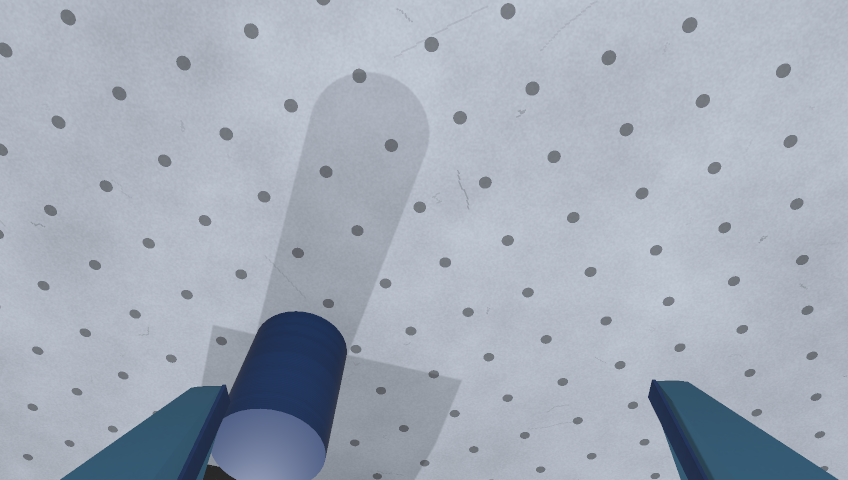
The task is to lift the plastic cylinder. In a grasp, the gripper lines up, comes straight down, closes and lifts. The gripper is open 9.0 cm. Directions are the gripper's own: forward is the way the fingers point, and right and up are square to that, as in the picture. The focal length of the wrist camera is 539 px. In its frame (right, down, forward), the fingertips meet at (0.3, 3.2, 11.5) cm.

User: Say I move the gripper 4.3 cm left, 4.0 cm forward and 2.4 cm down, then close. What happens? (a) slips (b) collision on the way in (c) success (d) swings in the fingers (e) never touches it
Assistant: c

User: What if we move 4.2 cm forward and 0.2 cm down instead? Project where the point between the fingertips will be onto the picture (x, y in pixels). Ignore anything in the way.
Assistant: (435, 288)
